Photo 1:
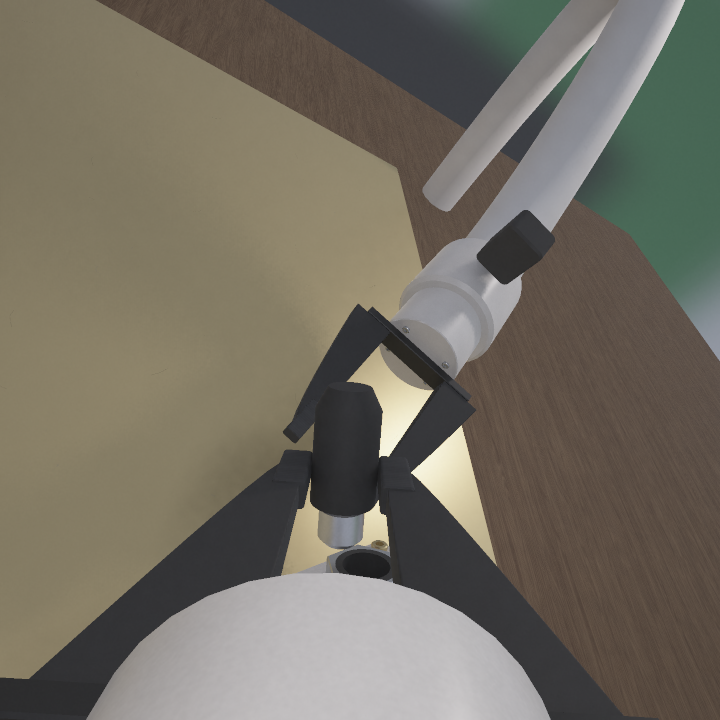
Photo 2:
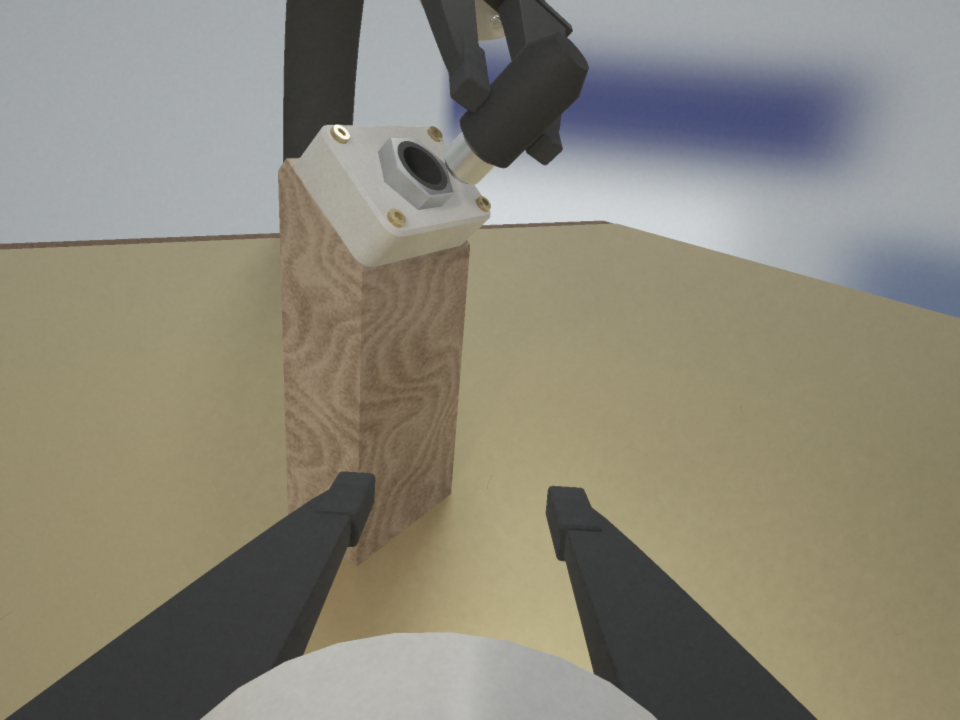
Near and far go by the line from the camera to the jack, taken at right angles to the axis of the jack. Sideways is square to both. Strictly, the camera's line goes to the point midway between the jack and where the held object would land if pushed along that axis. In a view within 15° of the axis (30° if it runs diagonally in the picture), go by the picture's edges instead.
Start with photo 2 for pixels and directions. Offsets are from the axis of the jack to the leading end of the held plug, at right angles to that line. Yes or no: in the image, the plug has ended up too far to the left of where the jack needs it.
No
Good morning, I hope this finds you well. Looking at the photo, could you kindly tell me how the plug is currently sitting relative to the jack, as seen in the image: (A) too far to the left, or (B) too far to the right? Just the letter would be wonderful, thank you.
B
